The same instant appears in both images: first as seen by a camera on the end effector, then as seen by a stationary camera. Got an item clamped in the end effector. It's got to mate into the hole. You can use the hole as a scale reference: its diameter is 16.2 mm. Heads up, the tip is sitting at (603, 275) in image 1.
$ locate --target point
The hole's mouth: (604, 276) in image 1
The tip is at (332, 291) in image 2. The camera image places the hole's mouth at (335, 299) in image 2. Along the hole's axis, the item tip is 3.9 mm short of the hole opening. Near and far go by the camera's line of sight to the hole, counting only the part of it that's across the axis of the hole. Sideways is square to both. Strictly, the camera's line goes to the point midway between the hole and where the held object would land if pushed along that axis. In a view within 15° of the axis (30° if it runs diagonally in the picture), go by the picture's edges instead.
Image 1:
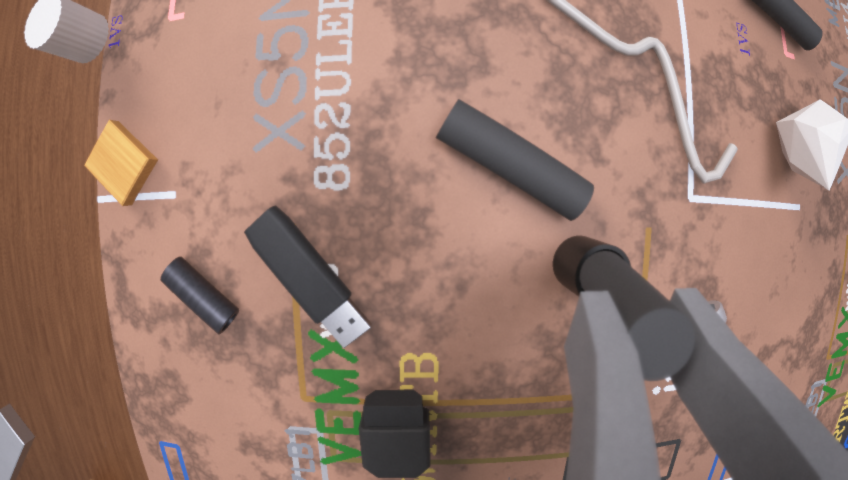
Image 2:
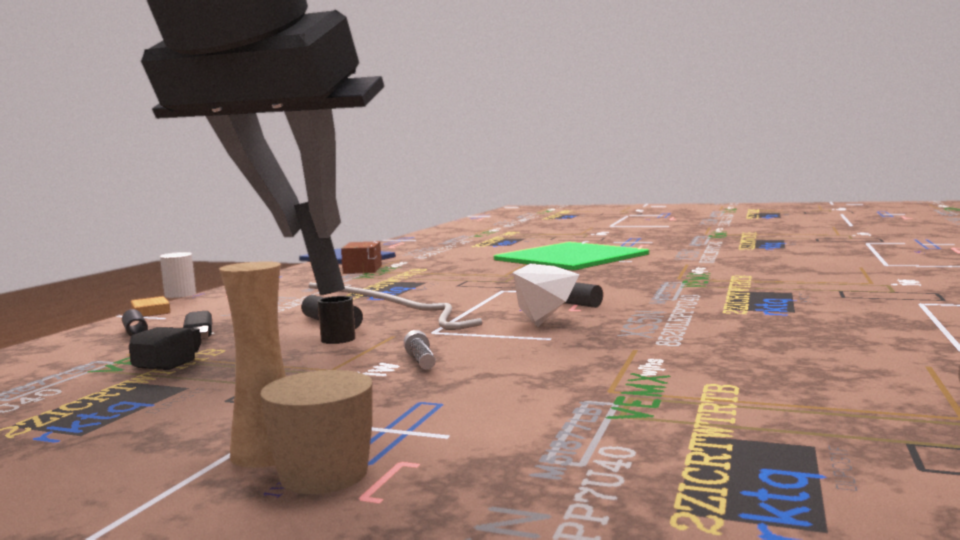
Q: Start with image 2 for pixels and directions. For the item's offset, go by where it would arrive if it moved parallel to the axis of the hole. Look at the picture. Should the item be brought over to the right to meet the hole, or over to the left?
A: right
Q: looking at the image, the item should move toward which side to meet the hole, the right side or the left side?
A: the right side
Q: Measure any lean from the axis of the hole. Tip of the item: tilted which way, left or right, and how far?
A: 11° to the right
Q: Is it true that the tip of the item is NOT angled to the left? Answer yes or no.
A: yes
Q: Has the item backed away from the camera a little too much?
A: Yes
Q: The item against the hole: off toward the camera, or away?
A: away
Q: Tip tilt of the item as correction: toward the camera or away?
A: As correction, the tip should be tilted 3° away from the camera.
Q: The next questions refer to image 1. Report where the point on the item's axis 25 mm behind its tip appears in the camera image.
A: (625, 302)
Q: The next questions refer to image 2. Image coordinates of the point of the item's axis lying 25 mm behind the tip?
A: (319, 247)
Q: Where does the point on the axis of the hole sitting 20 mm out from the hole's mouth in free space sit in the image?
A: (332, 262)
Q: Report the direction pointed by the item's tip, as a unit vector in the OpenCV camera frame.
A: [0.24, 0.96, 0.14]
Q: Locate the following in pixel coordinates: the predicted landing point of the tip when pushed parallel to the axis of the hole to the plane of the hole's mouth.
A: (332, 298)
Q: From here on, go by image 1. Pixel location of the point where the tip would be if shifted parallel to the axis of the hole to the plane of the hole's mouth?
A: (598, 272)
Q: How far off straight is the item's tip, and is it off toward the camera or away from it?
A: 9°, away from the camera
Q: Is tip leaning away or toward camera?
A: away
